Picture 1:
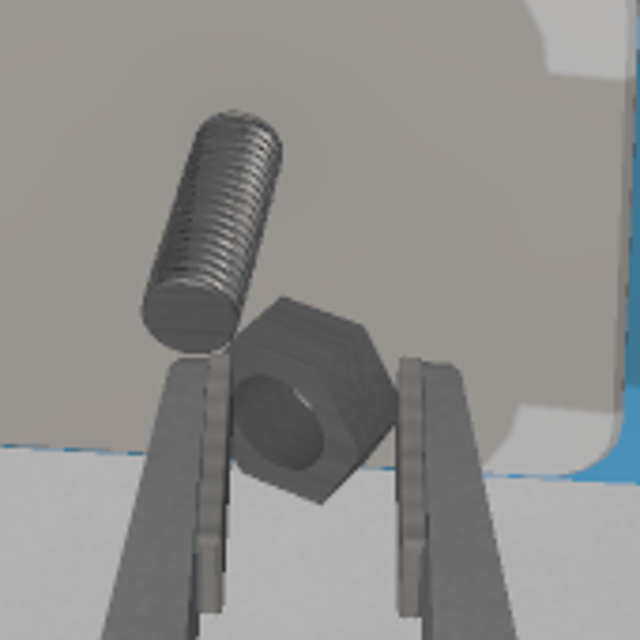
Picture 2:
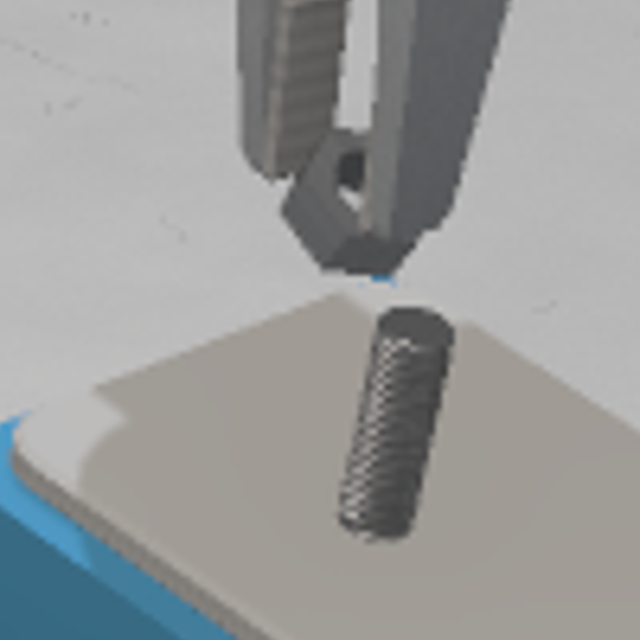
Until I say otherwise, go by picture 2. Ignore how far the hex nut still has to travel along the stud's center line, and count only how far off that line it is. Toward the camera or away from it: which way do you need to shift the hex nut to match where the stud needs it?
Toward
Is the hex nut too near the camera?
No
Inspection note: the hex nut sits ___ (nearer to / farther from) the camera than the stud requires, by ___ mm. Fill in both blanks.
Farther from, 6 mm
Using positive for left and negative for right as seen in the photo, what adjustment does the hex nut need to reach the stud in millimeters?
-7 mm
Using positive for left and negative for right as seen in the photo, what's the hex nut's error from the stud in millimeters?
+7 mm
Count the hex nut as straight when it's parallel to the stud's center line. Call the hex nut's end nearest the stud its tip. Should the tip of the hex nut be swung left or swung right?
It should be swung right.
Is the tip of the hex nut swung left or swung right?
It's swung left.
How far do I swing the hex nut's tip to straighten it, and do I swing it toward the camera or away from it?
19°, toward the camera
